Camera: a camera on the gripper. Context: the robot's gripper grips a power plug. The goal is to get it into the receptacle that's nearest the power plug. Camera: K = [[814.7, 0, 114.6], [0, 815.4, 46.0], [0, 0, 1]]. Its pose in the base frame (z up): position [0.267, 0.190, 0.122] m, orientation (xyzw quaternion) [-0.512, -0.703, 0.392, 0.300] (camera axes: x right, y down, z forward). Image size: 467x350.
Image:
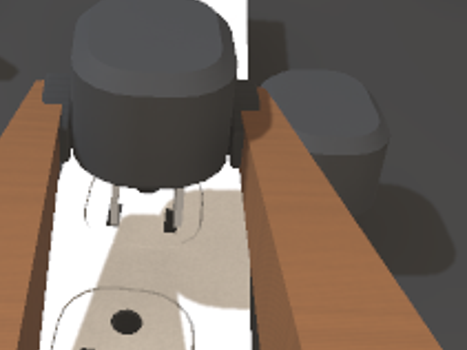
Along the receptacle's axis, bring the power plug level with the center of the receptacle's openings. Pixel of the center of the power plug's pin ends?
(143, 239)

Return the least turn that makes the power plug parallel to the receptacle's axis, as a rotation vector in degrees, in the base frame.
[0, 0, 0]

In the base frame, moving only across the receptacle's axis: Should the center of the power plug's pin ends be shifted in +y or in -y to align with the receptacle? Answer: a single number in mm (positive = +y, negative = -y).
-3

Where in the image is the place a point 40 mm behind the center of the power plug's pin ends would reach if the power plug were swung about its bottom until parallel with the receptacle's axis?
(154, 33)

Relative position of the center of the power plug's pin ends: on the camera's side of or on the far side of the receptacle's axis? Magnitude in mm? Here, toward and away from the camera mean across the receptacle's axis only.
Camera's side, 12 mm

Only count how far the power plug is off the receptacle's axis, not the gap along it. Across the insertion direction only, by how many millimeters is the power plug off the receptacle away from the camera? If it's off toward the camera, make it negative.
-12 mm

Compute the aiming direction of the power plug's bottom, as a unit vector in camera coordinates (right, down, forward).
[-0.02, 0.86, 0.51]

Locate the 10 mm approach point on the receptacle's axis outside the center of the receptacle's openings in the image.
(146, 167)

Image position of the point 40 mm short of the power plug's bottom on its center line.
(154, 33)

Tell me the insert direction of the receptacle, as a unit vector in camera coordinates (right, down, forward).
[-0.02, 0.86, 0.51]

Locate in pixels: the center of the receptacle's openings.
(144, 202)

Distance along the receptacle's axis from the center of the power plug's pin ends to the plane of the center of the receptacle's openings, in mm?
11 mm

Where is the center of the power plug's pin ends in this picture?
(145, 199)

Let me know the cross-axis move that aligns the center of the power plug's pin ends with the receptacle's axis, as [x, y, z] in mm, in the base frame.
[-11.7, -3.0, 0.0]
